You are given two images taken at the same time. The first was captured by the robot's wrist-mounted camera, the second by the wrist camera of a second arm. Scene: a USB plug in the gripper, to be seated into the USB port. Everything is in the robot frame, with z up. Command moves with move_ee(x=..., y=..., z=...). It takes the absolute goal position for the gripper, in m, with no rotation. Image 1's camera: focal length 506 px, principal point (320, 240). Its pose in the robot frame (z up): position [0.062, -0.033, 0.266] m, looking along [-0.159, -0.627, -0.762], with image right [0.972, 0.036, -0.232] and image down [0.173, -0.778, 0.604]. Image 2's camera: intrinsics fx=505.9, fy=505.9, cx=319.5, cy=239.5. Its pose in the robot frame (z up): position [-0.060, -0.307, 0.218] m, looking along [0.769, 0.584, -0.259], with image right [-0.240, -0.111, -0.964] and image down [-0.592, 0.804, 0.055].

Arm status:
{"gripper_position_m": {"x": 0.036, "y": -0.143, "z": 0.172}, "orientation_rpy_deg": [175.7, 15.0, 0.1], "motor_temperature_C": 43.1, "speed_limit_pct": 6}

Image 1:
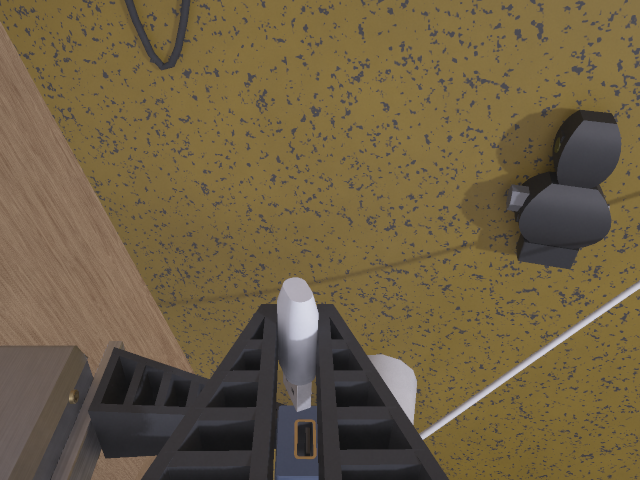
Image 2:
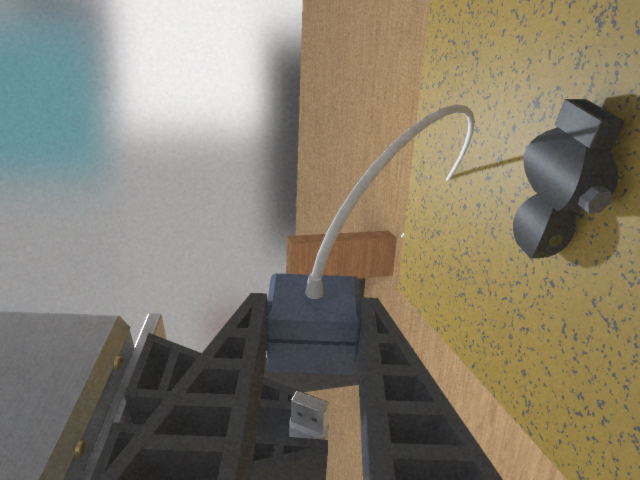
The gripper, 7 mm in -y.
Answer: move_ee(x=0.036, y=-0.150, z=0.172)
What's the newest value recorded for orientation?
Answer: [175.7, 15.0, 0.1]
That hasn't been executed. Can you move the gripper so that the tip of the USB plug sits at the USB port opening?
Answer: move_ee(x=0.039, y=-0.165, z=0.173)
